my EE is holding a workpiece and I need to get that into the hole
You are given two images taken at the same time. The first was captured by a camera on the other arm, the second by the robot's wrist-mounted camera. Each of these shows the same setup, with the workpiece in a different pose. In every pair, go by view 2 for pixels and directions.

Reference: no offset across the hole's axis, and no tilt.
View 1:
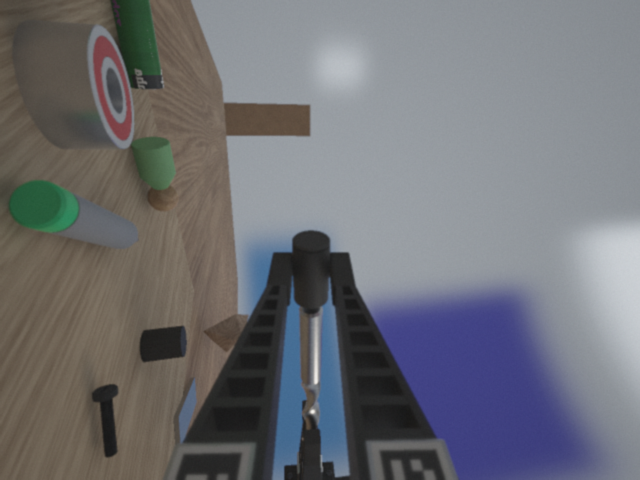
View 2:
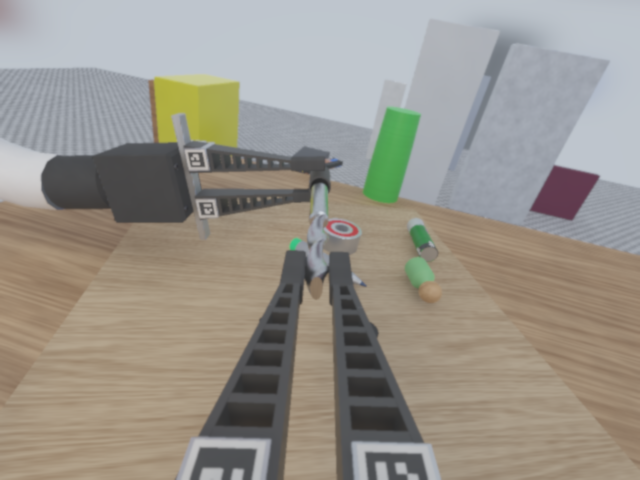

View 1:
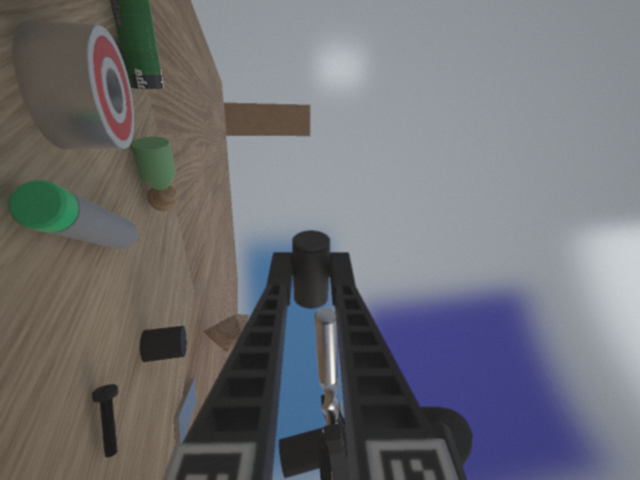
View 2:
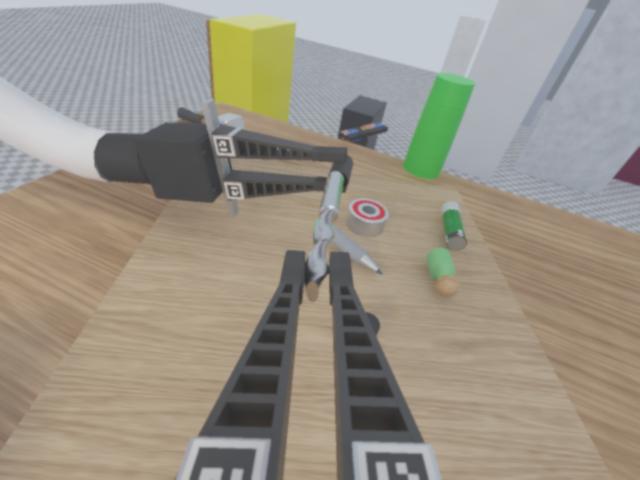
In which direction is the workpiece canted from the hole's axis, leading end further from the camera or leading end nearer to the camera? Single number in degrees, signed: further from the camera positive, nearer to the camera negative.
4.2

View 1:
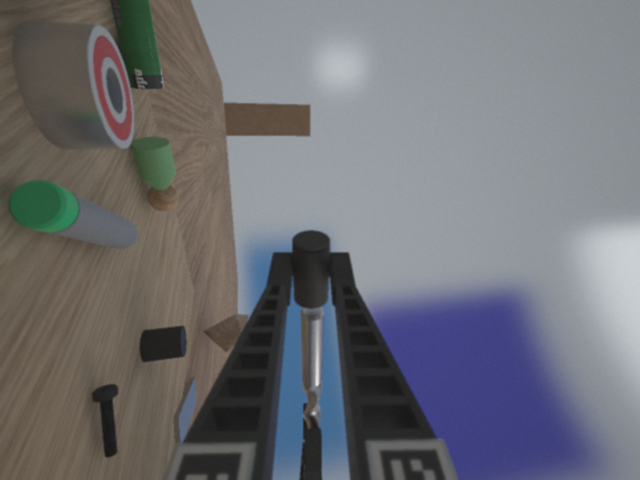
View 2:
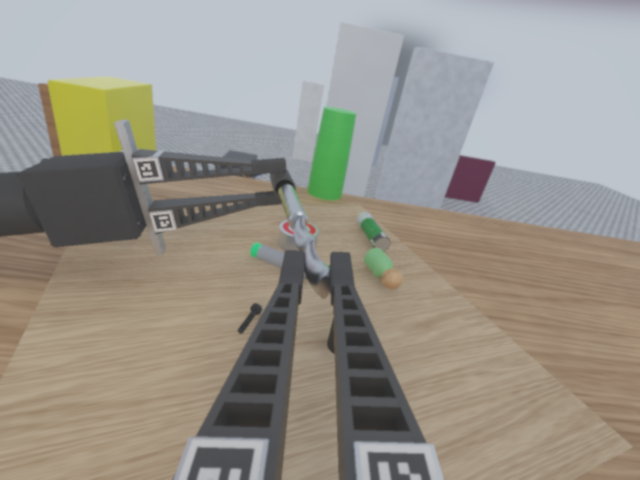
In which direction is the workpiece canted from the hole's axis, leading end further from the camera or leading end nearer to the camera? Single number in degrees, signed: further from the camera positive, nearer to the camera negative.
0.0

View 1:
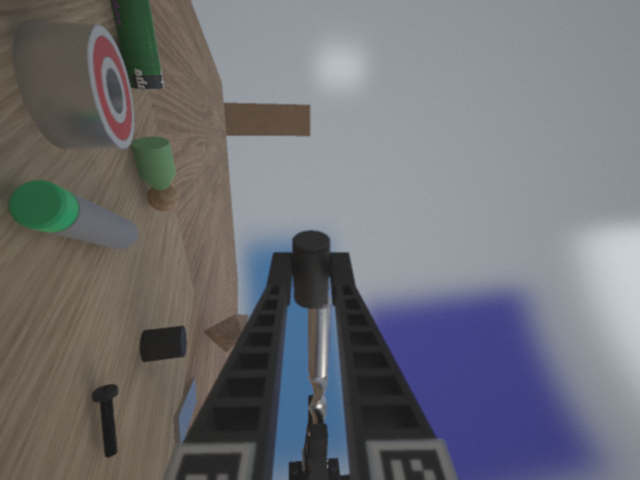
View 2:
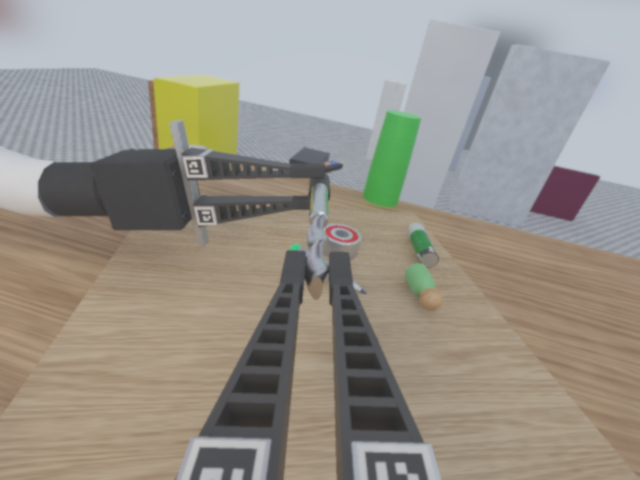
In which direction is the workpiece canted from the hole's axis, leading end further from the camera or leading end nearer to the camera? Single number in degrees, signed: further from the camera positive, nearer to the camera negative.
0.0
